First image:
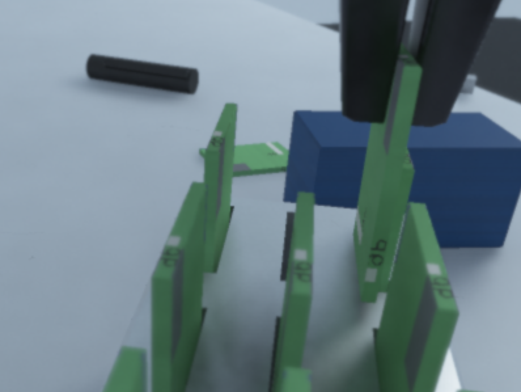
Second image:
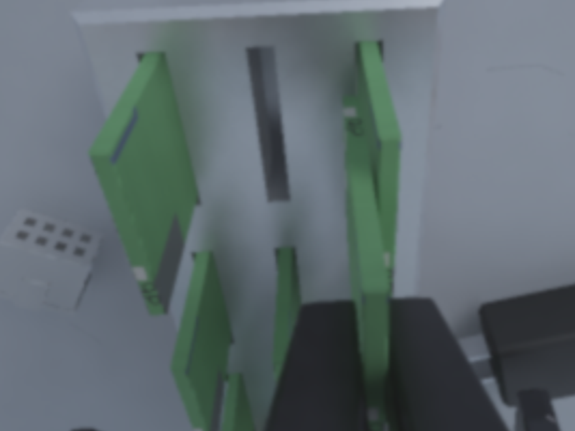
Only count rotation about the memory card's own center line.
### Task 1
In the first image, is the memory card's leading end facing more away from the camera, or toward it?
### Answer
Away
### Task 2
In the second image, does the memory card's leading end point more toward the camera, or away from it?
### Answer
Away
